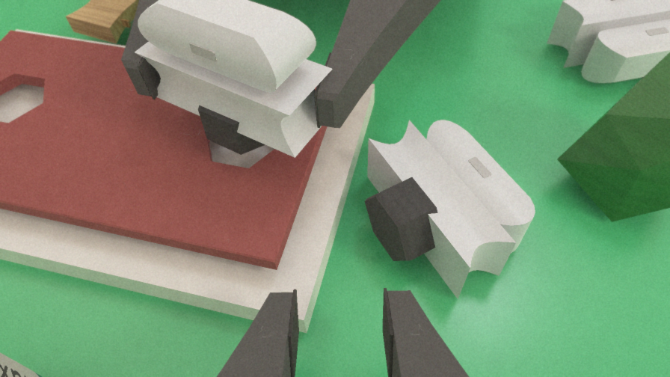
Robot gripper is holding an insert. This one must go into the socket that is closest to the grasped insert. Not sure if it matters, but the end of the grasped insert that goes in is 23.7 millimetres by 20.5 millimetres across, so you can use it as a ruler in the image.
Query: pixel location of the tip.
(245, 126)

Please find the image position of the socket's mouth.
(241, 138)

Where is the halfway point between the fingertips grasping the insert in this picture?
(229, 97)

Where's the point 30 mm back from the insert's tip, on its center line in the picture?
(226, 39)

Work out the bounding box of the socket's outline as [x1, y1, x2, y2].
[206, 111, 278, 167]

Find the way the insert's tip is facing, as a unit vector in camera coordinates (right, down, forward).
[0.02, 0.62, 0.78]

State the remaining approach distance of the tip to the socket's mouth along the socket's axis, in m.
0.007 m

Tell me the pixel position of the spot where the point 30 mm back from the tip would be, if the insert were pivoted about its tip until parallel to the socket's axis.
(224, 44)

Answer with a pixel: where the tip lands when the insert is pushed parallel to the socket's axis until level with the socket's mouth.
(249, 141)

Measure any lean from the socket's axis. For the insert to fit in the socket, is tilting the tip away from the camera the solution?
Yes

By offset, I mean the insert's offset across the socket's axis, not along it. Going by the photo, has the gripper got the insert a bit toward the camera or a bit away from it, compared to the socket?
A bit toward the camera, 2 mm.

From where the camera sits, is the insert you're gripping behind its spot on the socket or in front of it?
In front

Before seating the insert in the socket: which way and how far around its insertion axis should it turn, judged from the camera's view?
counterclockwise 16°

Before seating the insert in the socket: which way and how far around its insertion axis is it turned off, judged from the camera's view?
clockwise 16°

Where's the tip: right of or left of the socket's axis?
right

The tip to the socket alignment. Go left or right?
left
